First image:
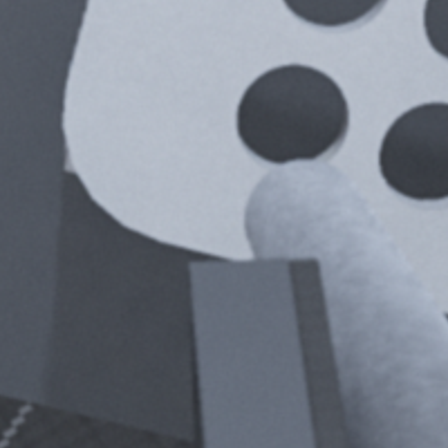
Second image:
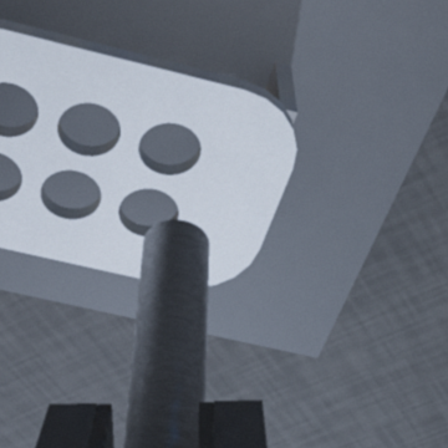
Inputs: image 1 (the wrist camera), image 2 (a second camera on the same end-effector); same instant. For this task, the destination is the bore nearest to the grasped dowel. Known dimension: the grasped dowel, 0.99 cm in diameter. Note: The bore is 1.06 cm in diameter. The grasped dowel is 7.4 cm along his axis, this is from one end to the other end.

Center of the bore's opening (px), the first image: (292, 119)
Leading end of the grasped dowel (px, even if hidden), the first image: (303, 216)
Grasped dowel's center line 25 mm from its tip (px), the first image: (347, 300)
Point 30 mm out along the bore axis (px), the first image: (328, 215)
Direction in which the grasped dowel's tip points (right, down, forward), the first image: [-0.06, -0.22, 0.97]
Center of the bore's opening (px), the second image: (169, 149)
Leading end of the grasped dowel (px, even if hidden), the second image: (176, 239)
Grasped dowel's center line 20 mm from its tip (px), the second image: (170, 338)
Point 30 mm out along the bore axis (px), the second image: (165, 263)
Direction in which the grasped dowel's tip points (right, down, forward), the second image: [0.03, -0.63, 0.78]
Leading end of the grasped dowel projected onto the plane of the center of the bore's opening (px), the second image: (179, 143)
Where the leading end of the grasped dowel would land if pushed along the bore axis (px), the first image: (276, 133)

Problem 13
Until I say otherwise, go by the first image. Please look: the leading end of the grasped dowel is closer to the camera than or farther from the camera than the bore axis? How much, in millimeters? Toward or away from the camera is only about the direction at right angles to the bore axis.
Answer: 0.7 mm farther

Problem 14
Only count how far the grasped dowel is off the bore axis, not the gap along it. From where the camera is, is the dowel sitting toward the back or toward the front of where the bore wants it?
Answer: back

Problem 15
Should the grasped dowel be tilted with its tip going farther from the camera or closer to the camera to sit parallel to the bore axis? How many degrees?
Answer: 3 degrees closer

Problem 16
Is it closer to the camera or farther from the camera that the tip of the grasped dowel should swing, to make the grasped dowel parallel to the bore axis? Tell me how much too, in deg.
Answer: 3 degrees closer

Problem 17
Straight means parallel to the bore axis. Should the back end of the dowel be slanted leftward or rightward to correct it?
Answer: It should be slanted leftward.

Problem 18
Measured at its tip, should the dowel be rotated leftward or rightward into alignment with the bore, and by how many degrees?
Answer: Rightward, 3°

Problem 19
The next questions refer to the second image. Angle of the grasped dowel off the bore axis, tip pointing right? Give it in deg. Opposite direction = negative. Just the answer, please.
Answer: 1
